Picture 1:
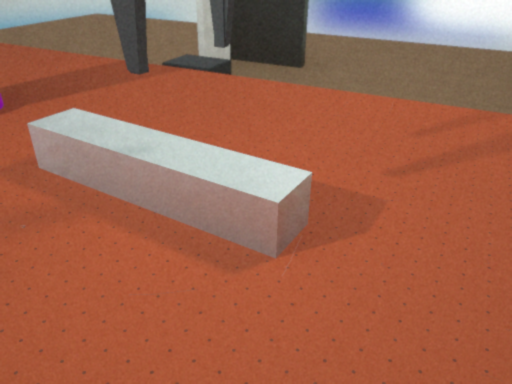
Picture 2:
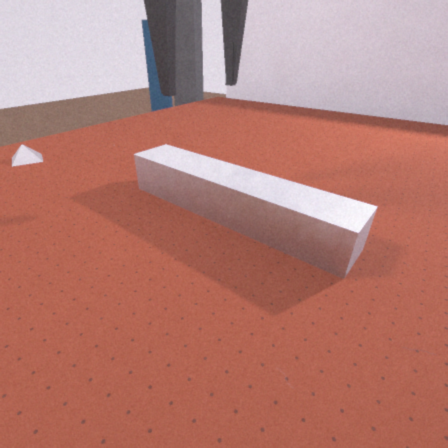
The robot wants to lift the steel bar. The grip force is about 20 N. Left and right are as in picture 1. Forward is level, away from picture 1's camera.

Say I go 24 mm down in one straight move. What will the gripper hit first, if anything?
Nothing
